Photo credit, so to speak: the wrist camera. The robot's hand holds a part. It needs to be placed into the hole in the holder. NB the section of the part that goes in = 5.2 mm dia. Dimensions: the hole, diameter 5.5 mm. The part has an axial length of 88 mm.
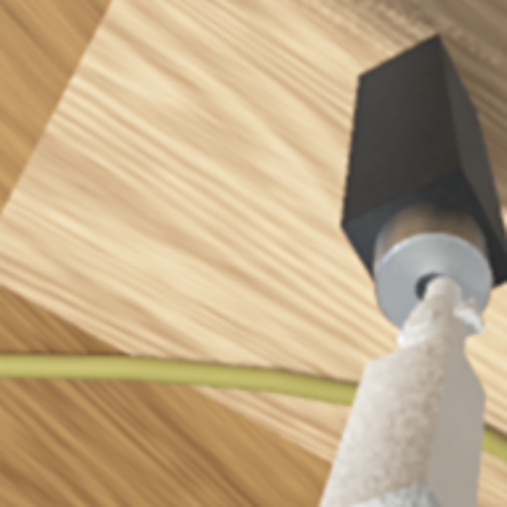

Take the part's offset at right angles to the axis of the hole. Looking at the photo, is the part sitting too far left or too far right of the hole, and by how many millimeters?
Too far right, 1.5 mm
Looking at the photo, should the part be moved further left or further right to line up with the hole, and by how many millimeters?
Further left, 1.5 mm
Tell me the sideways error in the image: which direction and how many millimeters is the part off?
Right, 1.5 mm
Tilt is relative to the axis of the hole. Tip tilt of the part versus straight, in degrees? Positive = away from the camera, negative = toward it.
+5°
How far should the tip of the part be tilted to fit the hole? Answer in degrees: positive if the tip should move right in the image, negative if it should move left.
-7°
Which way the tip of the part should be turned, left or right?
It should be turned to the left.
